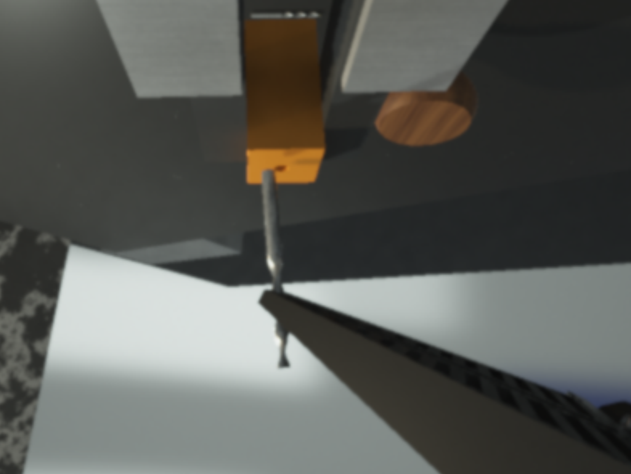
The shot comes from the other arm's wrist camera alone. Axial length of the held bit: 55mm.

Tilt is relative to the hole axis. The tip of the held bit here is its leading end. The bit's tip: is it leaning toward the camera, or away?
toward
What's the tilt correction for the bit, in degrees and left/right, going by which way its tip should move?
2° right
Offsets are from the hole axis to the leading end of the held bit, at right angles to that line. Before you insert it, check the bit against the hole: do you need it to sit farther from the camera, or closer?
Farther
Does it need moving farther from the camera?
Yes.
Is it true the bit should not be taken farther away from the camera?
No
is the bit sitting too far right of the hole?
no
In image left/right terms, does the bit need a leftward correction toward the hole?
No
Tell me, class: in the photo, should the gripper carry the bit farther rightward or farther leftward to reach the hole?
It should carry it farther rightward.
